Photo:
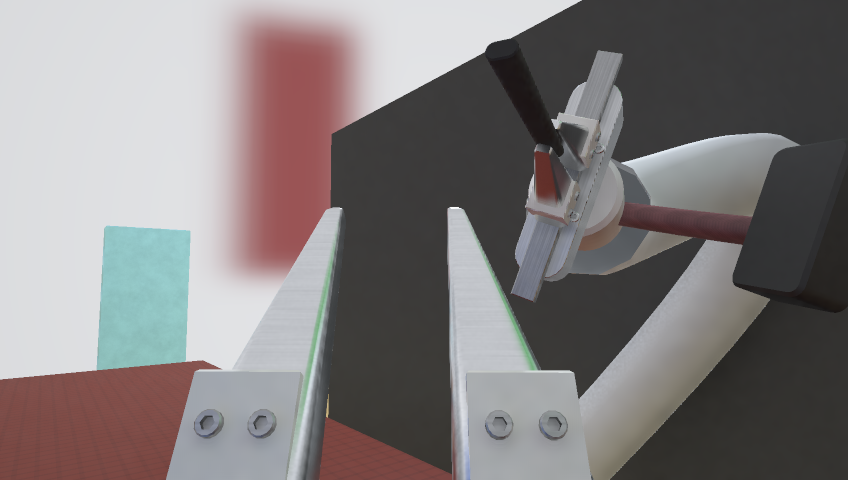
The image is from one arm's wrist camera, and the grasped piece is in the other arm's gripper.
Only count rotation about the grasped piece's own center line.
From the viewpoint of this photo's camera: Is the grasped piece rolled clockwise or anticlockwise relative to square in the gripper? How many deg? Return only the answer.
anticlockwise, 21 degrees
